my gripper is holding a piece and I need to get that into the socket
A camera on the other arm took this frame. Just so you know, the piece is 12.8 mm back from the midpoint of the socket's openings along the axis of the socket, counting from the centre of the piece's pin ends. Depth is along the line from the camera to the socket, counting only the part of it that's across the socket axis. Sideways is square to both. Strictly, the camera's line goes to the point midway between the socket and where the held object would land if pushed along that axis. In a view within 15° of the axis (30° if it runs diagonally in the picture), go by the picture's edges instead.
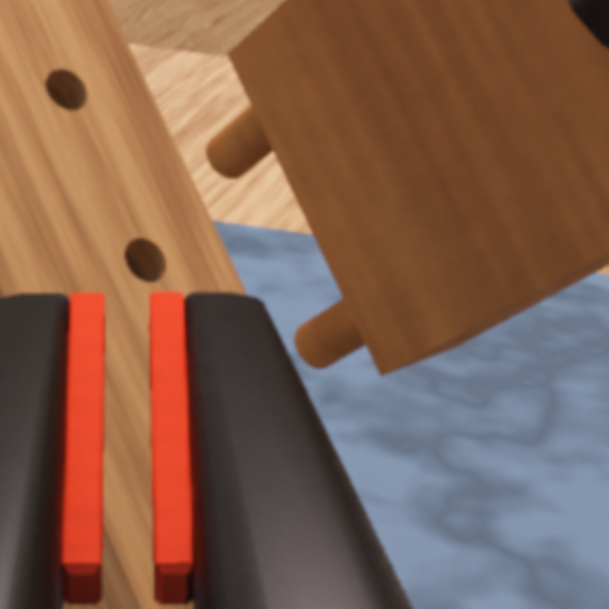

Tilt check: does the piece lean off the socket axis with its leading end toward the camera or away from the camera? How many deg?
0 degrees
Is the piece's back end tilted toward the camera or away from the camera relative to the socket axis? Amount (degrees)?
0 degrees
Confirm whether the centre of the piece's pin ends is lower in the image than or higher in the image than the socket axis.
lower
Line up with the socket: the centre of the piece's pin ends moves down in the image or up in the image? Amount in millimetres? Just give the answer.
up, 14.6 mm
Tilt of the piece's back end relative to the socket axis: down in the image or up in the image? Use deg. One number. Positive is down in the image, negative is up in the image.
0
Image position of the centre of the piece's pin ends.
(266, 253)
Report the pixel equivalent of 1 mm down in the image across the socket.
10.7
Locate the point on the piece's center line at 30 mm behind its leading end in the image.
(502, 85)
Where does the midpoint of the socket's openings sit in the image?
(105, 173)
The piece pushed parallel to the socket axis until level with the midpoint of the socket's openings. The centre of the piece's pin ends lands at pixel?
(189, 307)
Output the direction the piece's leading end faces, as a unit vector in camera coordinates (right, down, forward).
[-0.49, 0.39, 0.78]
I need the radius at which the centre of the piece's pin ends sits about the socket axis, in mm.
14.8 mm
